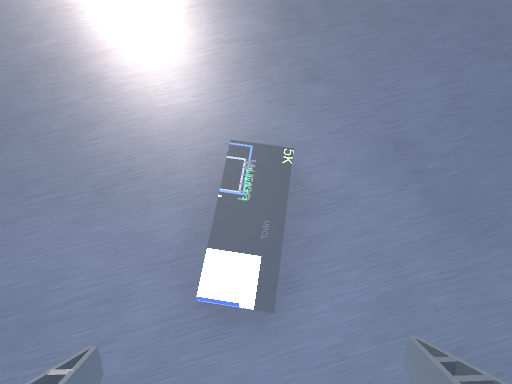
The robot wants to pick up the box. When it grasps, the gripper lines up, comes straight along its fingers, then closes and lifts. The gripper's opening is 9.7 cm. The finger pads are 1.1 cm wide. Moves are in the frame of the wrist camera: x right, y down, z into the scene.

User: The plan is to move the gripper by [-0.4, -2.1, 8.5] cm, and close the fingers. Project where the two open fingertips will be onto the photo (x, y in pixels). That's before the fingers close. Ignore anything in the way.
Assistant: [168, 245] and [329, 241]

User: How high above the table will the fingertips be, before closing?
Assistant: 1.7 cm

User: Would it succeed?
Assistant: Yes
